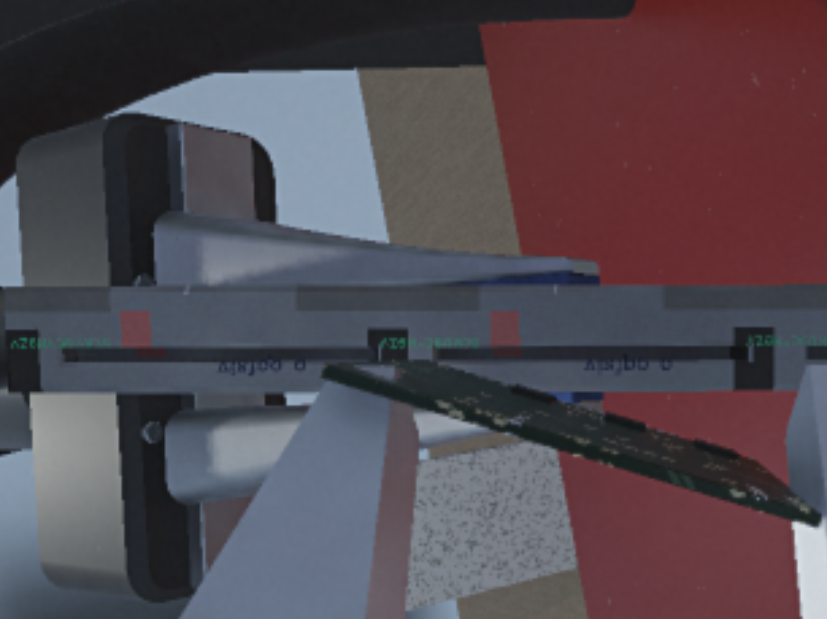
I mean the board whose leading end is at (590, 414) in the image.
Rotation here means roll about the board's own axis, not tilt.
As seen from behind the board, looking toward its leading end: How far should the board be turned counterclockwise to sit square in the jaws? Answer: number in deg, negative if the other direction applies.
17

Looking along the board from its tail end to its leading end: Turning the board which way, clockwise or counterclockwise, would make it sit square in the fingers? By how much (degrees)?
counterclockwise, 17°

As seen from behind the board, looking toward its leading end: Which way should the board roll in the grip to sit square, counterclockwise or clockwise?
counterclockwise

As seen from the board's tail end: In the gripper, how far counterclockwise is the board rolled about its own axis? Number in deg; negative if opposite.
-17
